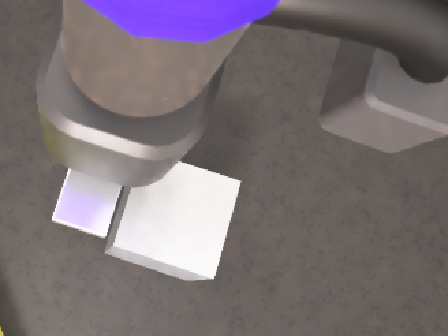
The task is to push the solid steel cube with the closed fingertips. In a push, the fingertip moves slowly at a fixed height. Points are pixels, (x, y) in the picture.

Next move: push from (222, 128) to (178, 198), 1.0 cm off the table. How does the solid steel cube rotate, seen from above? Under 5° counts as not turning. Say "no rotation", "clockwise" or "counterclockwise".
no rotation
